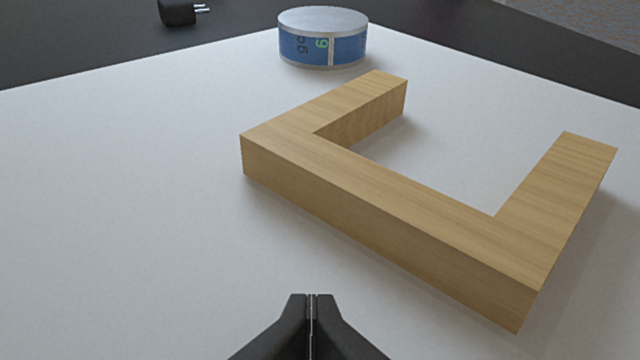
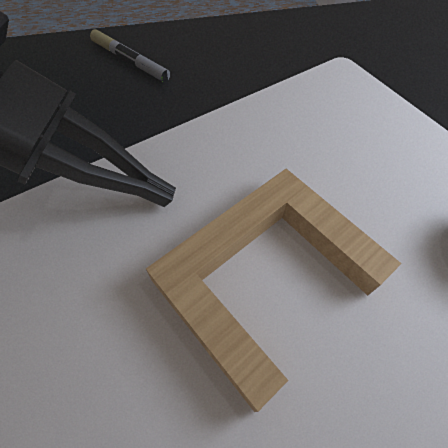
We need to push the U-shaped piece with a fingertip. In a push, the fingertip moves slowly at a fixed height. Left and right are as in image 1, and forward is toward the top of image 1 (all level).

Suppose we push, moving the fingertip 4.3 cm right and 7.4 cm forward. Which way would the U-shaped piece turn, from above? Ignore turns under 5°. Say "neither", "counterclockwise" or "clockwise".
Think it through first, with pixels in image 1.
The push goes from [311, 316] to [397, 196].
In image 1, it goes mostly up.
The center of mass is at [410, 172].
The push's line passes through the center of mass.
Pushing up, through the center of mass, slides it with almost no turn.
Answer: neither

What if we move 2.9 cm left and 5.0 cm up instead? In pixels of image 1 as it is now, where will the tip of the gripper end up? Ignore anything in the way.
[217, 213]

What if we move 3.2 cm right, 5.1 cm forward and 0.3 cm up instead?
[380, 221]
